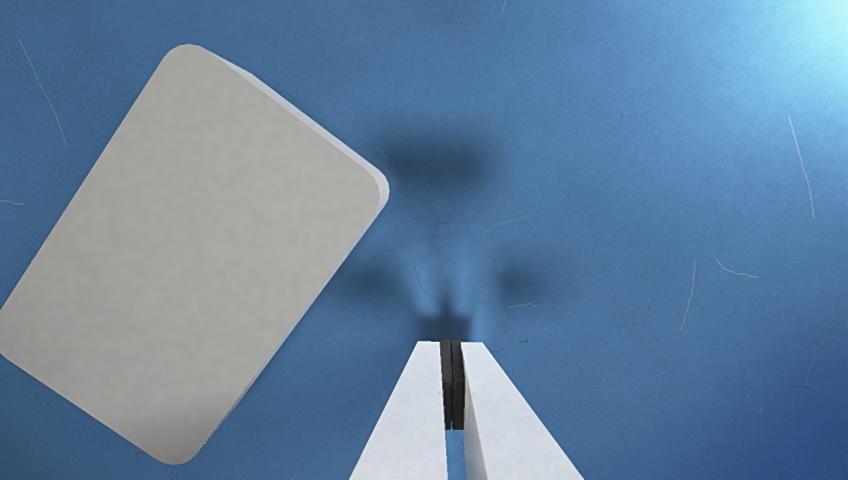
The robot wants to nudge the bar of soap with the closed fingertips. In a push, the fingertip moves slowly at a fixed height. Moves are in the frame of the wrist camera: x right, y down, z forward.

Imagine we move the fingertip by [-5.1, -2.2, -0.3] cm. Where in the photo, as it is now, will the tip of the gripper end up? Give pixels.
[238, 272]

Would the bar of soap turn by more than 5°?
No
